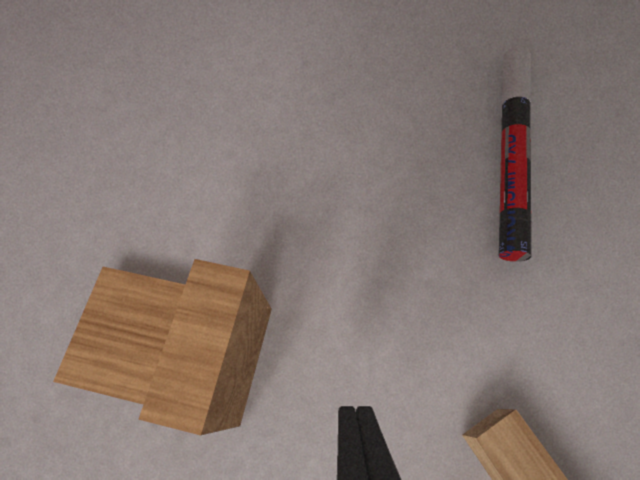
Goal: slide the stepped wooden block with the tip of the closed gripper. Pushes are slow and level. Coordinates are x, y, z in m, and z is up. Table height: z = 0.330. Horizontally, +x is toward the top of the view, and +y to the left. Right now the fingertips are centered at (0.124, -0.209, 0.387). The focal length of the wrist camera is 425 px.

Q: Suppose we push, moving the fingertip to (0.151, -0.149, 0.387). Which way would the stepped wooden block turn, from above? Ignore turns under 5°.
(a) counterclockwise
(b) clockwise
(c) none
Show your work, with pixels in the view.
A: The push goes from (355, 425) to (196, 349).
In the view, it goes mostly left.
The center of mass is at (190, 346). Projected to the push's height, it's at (164, 335).
The push's line passes through the center of mass.
Pushing left, through the center of mass, slides it with almost no turn.
Answer: c
